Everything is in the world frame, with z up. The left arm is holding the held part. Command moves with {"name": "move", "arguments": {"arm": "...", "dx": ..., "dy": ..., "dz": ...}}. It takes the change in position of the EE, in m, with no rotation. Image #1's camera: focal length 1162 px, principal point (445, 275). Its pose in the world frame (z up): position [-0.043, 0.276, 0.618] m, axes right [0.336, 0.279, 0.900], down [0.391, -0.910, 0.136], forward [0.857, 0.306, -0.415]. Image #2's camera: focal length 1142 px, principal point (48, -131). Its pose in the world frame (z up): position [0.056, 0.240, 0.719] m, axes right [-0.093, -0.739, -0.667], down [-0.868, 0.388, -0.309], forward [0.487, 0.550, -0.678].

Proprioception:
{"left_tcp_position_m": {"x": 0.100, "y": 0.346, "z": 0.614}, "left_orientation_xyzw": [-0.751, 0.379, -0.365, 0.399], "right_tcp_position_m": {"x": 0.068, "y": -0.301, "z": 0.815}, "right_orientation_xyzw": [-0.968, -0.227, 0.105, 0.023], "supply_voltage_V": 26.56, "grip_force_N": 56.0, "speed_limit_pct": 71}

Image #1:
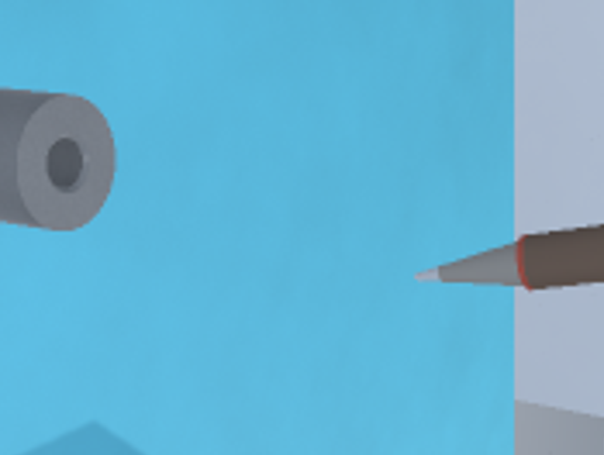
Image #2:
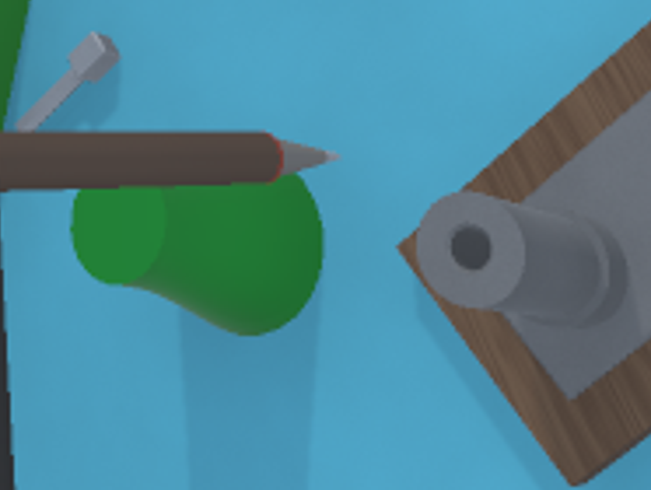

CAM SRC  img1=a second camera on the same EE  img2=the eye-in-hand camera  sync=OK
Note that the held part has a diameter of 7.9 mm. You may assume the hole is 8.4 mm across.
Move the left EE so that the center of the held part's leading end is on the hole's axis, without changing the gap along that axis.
{"name": "move", "arguments": {"arm": "left", "dx": -0.008, "dy": 0.008, "dz": 0.000}}
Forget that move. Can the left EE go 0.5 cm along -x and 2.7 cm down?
{"name": "move", "arguments": {"arm": "left", "dx": -0.005, "dy": 0.000, "dz": -0.027}}
